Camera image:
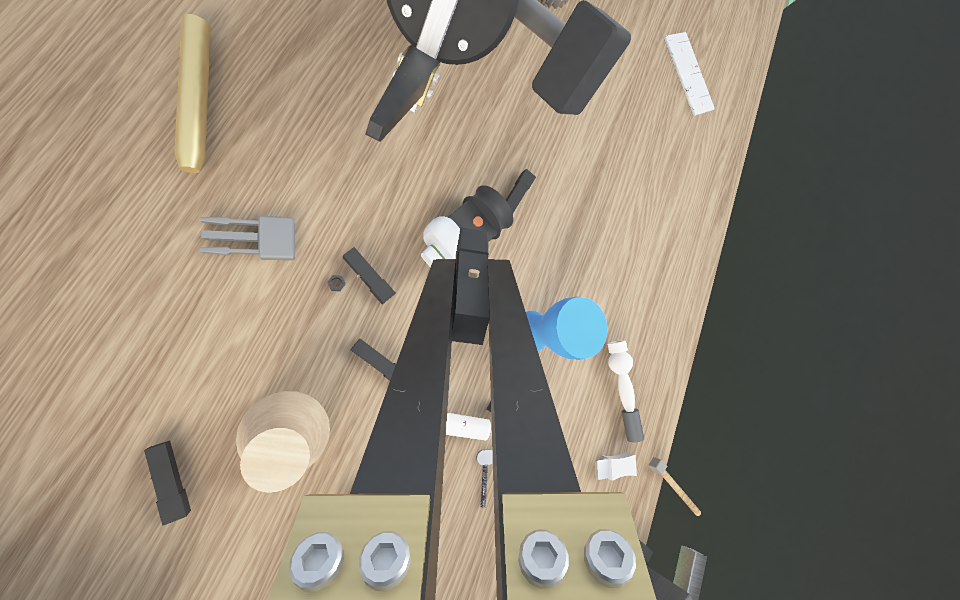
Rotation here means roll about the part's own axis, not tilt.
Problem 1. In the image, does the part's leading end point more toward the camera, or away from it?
away
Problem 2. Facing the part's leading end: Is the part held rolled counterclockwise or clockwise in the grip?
counterclockwise
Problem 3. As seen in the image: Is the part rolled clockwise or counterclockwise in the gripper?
clockwise
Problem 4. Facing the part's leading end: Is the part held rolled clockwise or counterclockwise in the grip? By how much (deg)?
counterclockwise, 10 degrees
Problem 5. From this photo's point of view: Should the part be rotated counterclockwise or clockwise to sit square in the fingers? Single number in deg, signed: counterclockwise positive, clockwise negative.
10
